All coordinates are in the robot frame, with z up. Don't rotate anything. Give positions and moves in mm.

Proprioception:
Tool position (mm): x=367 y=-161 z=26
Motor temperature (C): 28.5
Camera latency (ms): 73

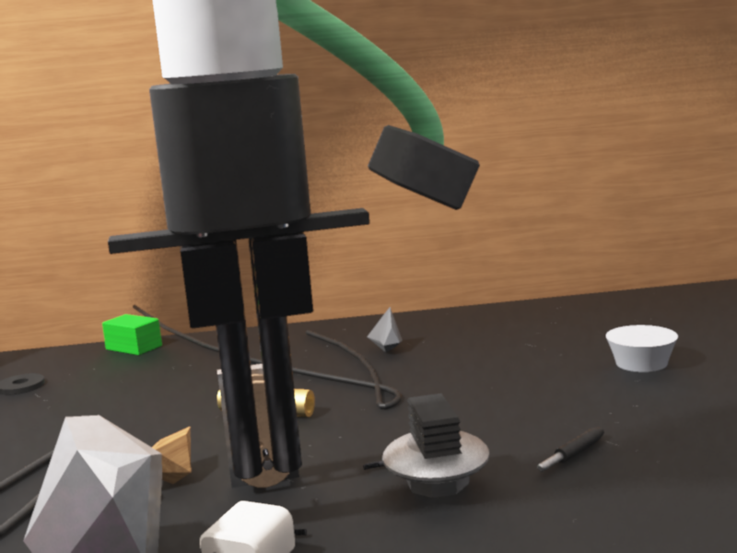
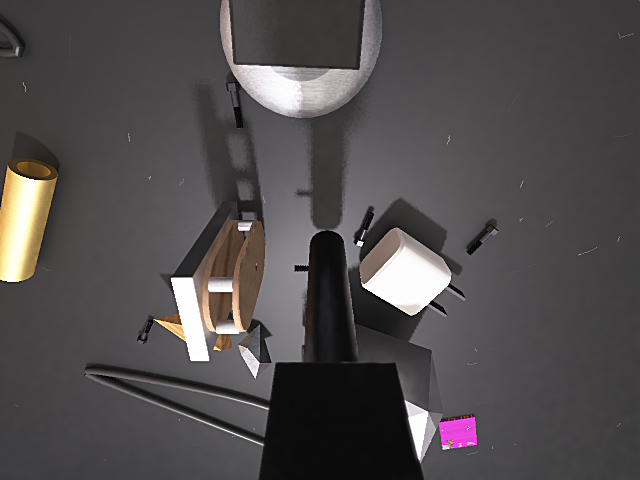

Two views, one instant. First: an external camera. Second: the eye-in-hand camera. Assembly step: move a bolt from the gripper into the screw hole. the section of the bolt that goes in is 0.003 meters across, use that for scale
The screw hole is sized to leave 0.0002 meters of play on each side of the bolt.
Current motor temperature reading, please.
28.5 C
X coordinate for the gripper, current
367 mm
